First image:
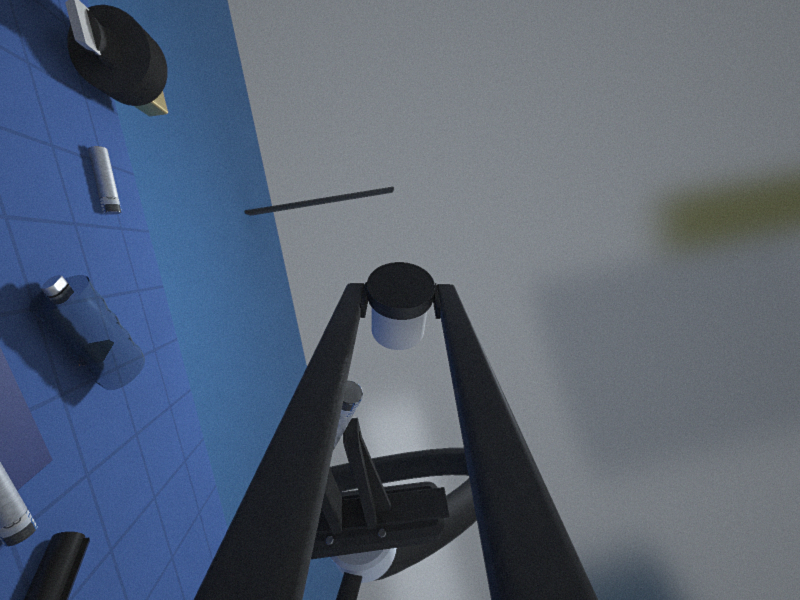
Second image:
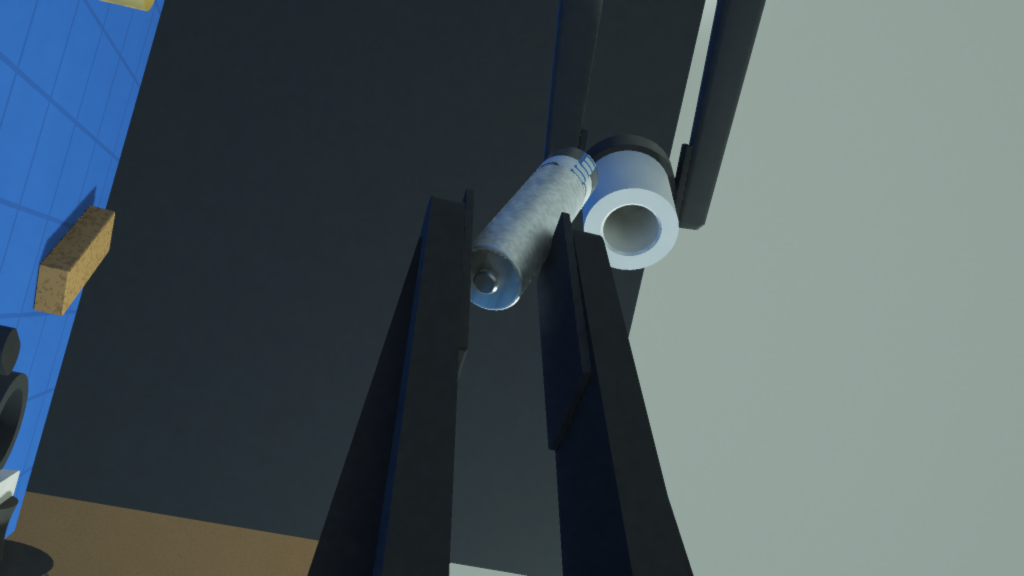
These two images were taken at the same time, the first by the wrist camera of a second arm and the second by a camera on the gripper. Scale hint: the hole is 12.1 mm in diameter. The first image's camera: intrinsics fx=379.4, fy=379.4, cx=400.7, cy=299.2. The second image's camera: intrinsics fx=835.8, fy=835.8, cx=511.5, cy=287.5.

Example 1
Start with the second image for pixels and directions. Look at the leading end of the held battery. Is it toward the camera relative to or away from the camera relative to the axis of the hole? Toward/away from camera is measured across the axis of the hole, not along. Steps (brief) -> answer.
The second image: leading end at (571, 173), hole at (631, 230)
The first image: leading end at (350, 391), hole at (397, 328)
Let g be the gap along the axis, d the offset away from the second image's camera, and s the offset to the right in the second image
s ≈ -10.8 mm
In the second image it looks -12.3 mm out along the axis: 0.51 g + 0.86 d + 0.05 s = -12.3
In the first image it looks 25.2 mm out along the axis: 0.64 g - 0.74 d + 0.2 s = 25.2
Solving: g = 16.0 mm, d = -23.2 mm
Answer: Toward

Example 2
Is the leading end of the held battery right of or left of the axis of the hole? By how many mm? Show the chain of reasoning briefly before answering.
Leading end at (571, 173), hole at (631, 230)
Gap along the axis ≈ 15.8 mm
Pushed straight in, it lands at (570, 137)
Its miss has a component of 51.7 px left
Scale that way ≈ 4.8 px/mm
Offset = 51.7 / 4.8 = 10.8 mm
Answer: Left, 10.8 mm

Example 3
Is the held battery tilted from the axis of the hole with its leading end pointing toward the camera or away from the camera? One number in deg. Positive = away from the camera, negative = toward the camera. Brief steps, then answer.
Leading end at (571, 173)
30 mm back along its center line: (519, 239)
If it were straight, that would be at (574, 259)
The difference has a component of 20.7 px toward the camera
At about 5.41 px/mm, that's 20.7 / 5.41 = 3.8 mm
Its back end leans asin(3.8 / 30) = 7° that way, so its leading end points away from the camera
Answer: 7

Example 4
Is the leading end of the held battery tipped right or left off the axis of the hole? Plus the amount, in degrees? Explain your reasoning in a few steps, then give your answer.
Leading end at (571, 173)
30 mm back along its center line: (519, 239)
If it were straight, that would be at (574, 259)
The difference has a component of 52.2 px left
At about 6.33 px/mm, that's 52.2 / 6.33 = 8.2 mm
Its back end leans asin(8.2 / 30) = 16° that way, so its leading end points right
Answer: Right, 16 degrees
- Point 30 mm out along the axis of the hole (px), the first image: (394, 372)
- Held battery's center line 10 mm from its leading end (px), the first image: (343, 405)
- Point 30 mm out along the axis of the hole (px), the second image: (642, 312)
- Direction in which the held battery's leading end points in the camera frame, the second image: [0.33, -0.46, 0.82]
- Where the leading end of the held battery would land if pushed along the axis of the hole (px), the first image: (348, 368)

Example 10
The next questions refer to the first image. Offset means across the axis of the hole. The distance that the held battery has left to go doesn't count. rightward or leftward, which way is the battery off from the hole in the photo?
leftward

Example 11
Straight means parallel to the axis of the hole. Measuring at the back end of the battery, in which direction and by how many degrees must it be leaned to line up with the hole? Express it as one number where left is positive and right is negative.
-18°

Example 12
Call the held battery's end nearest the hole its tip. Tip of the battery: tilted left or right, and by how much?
Right by 18°
